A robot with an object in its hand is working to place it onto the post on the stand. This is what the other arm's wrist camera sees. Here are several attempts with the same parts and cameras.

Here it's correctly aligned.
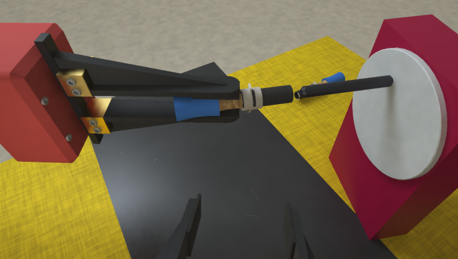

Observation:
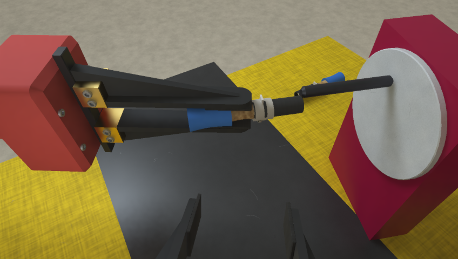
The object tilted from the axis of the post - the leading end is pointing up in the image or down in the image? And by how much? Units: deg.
0 degrees
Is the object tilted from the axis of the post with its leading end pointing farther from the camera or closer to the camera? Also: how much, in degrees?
0 degrees
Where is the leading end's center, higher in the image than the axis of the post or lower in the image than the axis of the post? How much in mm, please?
8.2 mm lower
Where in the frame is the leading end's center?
(301, 104)
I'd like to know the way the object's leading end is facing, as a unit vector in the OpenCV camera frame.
[0.99, -0.14, 0.10]

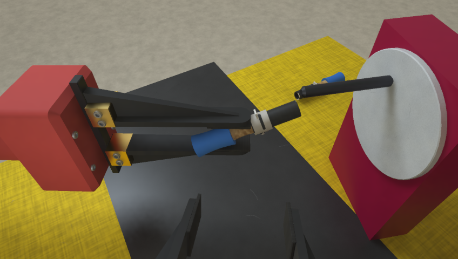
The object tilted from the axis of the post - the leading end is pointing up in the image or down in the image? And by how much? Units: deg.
13 degrees up
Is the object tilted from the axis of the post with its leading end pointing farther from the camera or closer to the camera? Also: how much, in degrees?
13 degrees closer
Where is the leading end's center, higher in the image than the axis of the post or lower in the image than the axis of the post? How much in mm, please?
10.7 mm lower
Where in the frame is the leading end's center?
(298, 108)
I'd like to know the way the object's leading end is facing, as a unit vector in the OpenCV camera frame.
[0.93, -0.35, -0.13]

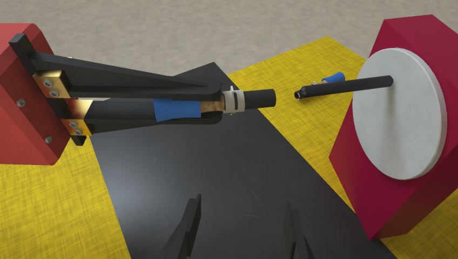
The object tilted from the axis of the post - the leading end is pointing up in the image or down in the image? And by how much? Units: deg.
2 degrees down
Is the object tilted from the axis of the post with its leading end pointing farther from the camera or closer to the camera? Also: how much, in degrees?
1 degree farther
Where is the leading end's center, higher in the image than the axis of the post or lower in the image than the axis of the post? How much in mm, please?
1.3 mm lower
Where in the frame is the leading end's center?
(273, 97)
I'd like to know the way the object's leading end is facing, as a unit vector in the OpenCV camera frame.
[0.99, -0.10, 0.13]

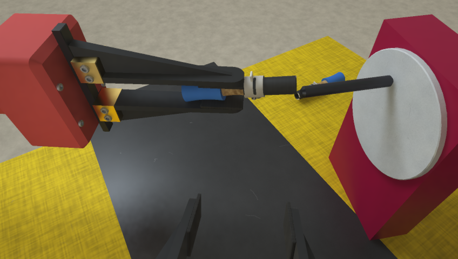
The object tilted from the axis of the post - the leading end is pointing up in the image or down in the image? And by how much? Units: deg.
5 degrees down
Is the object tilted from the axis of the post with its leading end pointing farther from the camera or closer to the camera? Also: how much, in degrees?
21 degrees closer
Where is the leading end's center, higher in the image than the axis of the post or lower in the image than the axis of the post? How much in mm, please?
5.4 mm higher
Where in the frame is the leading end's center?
(296, 84)
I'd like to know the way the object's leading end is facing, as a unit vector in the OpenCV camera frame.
[0.97, -0.01, -0.25]

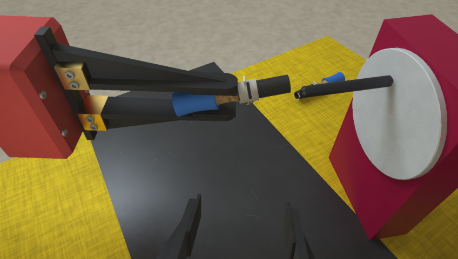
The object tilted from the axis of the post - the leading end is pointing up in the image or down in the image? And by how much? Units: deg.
3 degrees up
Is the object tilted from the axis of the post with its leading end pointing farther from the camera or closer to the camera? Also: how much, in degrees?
11 degrees closer
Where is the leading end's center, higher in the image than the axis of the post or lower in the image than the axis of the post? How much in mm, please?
7.0 mm higher
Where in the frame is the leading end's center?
(289, 83)
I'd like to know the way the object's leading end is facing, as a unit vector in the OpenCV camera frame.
[0.98, -0.17, -0.10]

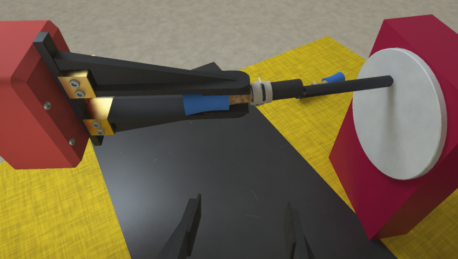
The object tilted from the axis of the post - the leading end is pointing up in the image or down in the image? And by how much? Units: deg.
0 degrees
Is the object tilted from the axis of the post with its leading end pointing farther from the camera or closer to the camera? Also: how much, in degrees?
0 degrees
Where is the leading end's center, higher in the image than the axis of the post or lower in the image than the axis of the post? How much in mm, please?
3.2 mm higher
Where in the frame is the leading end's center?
(300, 87)
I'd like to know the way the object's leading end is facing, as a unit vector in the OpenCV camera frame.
[0.99, -0.14, 0.10]

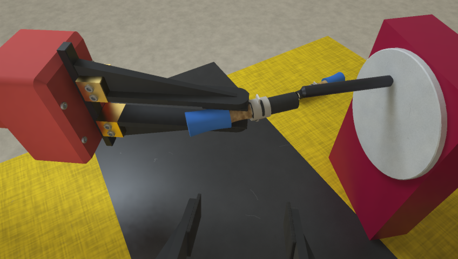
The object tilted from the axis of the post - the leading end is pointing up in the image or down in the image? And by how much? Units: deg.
5 degrees up
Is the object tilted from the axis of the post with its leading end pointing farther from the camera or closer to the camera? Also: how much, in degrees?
4 degrees farther
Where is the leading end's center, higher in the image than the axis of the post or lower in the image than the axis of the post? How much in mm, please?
4.9 mm lower
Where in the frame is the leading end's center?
(295, 100)
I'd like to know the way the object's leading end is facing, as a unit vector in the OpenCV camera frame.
[0.96, -0.23, 0.16]
